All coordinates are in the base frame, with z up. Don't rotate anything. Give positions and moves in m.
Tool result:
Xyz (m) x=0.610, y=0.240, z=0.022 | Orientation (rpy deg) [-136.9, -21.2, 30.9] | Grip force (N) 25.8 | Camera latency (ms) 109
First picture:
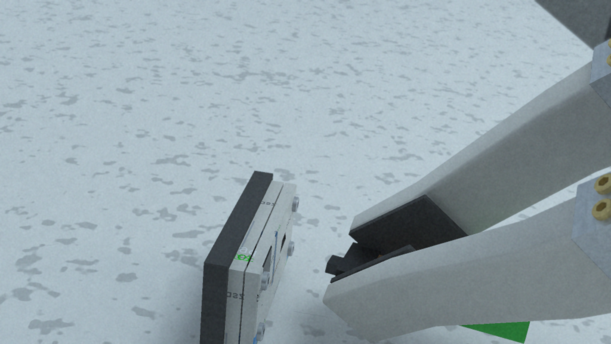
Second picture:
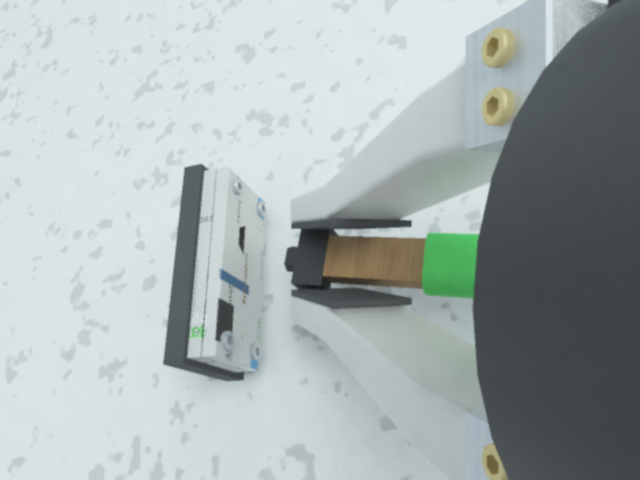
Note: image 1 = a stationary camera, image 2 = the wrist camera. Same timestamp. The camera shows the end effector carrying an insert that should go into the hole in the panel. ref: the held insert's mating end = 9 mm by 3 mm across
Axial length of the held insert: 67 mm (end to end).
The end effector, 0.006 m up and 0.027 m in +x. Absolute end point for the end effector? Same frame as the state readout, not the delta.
x=0.637, y=0.240, z=0.028
